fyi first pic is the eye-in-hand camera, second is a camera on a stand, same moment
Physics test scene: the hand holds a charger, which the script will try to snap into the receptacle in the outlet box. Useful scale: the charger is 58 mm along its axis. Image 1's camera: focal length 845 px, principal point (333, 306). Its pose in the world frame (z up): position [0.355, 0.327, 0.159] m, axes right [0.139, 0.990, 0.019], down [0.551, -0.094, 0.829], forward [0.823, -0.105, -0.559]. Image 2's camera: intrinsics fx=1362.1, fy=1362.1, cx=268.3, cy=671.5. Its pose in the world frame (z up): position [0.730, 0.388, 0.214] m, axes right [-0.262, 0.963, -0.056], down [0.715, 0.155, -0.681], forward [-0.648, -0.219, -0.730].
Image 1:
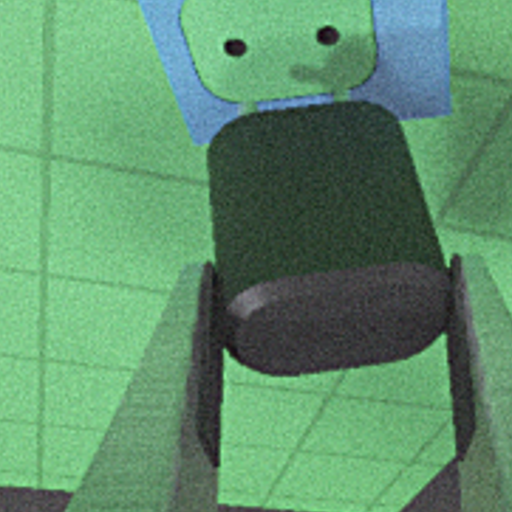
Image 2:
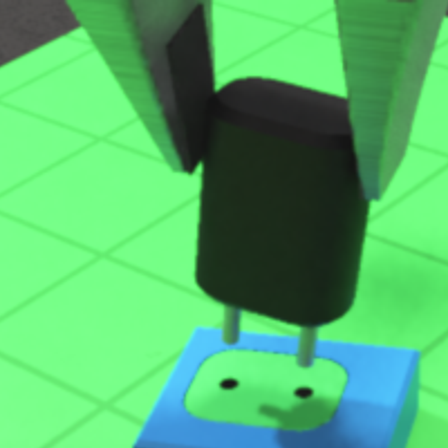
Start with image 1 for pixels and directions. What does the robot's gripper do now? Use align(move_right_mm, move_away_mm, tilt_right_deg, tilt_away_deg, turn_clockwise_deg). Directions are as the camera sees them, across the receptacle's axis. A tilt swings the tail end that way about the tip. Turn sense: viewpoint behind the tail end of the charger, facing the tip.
align(-3.1, -4.0, -7, 6, -7)
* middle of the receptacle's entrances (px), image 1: (281, 41)
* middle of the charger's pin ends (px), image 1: (295, 102)
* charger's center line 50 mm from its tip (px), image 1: (333, 291)
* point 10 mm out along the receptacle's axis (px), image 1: (280, 74)
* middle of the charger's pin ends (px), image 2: (267, 353)
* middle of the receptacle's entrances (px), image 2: (266, 388)
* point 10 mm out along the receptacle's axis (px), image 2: (263, 353)
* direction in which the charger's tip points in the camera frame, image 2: [-0.10, 0.71, 0.70]
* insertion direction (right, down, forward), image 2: [0.06, 0.68, 0.73]
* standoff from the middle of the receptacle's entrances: 13 mm
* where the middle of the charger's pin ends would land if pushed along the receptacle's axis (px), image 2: (270, 399)
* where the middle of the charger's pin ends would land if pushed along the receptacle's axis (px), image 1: (296, 58)

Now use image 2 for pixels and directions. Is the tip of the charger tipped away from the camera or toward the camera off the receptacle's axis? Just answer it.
toward

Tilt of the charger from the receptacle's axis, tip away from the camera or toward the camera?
toward

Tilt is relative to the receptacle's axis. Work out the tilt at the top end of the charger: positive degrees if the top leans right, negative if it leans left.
+9°

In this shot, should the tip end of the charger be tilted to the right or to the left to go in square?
It should be tilted to the right.
